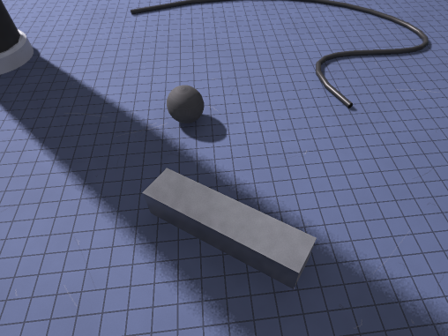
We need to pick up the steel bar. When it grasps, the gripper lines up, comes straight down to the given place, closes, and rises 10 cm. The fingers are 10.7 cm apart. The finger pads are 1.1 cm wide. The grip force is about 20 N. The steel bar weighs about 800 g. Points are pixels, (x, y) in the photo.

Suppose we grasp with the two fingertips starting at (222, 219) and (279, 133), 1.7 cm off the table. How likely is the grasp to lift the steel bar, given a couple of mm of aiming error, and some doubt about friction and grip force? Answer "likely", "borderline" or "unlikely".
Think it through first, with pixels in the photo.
Way in: a finger hits the steel bar at (227, 216).
Answer: unlikely
